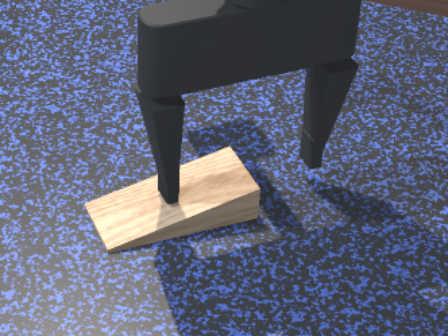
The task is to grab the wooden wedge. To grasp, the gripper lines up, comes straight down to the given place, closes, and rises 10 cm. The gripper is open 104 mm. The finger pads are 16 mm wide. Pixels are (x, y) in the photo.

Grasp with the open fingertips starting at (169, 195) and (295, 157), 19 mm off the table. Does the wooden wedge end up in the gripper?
No
